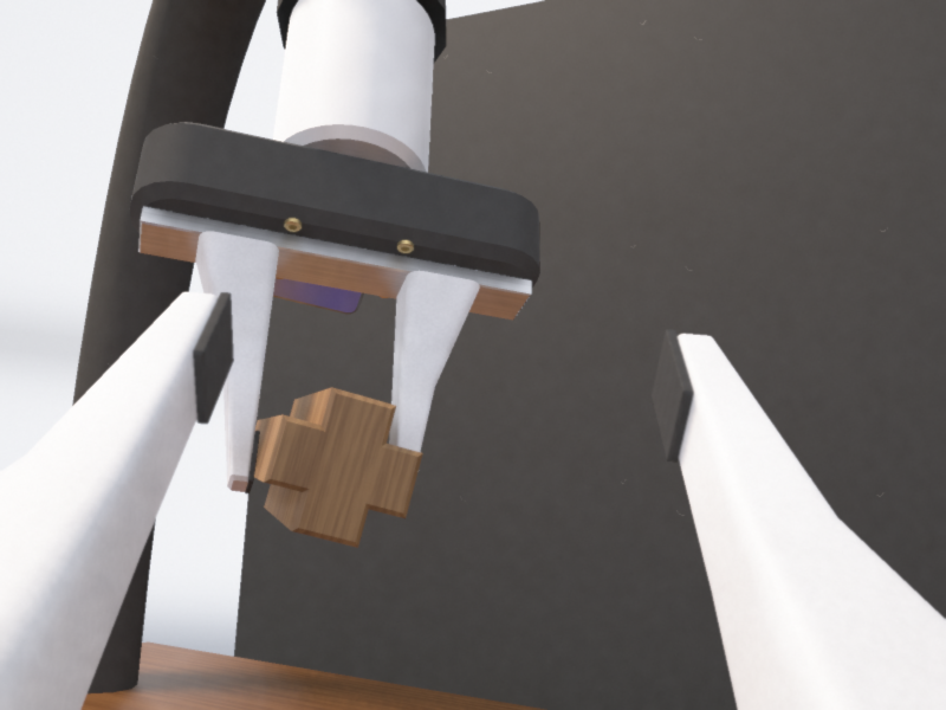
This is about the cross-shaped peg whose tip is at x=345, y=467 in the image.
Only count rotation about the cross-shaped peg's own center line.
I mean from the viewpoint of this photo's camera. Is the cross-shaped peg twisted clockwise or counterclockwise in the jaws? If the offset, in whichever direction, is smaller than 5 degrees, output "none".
Clockwise
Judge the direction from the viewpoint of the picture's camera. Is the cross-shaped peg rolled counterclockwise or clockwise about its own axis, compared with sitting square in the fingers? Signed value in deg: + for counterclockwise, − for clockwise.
-7
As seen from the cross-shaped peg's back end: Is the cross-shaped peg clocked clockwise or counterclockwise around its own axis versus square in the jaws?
Counterclockwise
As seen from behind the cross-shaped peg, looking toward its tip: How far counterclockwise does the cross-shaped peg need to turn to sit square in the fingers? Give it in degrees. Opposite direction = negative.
-7
